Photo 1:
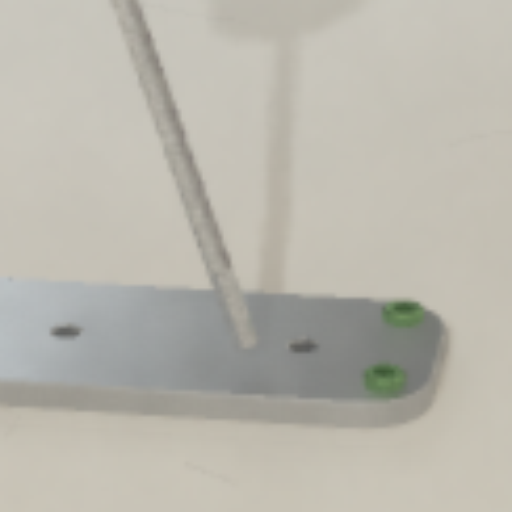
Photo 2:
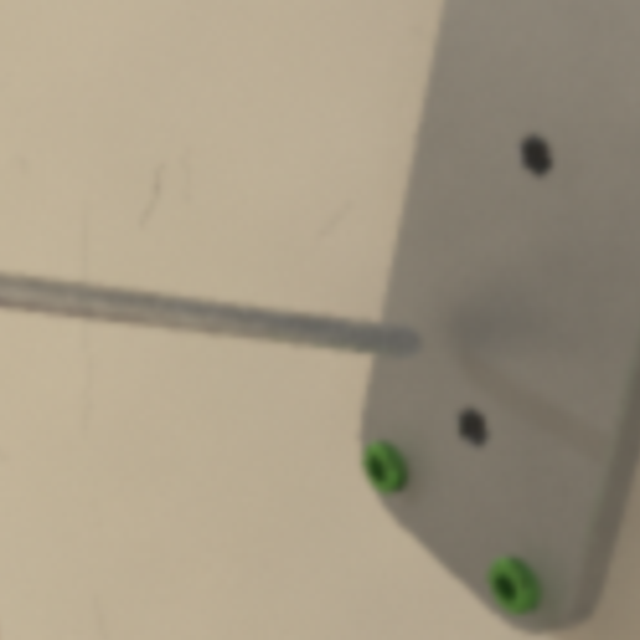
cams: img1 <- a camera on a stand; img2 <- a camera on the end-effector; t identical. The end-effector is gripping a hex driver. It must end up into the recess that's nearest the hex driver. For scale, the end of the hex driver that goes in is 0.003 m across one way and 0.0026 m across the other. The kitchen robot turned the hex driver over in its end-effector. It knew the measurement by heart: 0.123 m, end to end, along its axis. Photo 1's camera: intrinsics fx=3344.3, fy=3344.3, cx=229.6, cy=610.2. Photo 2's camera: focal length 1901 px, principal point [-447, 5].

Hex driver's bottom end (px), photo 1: [247, 346]
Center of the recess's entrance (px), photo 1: [302, 345]
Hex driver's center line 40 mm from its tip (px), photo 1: [133, 26]
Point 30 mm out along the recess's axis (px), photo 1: [302, 108]
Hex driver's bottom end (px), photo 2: [410, 342]
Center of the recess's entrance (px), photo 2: [472, 427]
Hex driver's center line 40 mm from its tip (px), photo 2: [79, 300]
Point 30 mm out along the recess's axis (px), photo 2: [187, 483]
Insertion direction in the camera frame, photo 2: [0.96, -0.11, 0.24]
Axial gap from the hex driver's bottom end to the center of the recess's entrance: 2.7 mm
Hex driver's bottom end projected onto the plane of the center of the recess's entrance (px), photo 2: [434, 338]
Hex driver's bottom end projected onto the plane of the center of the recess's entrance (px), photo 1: [247, 366]

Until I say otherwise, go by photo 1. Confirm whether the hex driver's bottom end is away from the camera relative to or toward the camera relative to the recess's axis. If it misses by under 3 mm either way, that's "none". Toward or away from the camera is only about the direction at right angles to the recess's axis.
Toward

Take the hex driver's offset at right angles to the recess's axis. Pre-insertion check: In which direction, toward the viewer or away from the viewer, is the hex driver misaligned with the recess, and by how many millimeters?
Toward the viewer, 5.7 mm

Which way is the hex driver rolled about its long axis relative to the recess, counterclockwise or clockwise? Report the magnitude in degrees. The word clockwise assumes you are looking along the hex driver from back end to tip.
Hard to tell from this view: somewhere between 24 degrees clockwise and 20 degrees counterclockwise. I'd look again from closer, or from another side.

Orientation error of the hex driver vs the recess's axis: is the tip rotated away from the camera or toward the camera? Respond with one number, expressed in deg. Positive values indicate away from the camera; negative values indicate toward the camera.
-7

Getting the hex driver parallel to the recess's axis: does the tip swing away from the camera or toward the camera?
Away

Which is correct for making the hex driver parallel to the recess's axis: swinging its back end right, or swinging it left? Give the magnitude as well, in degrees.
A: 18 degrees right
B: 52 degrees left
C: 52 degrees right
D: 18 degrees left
A

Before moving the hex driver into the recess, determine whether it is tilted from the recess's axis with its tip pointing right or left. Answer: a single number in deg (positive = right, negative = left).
18

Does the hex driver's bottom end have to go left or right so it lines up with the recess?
Right
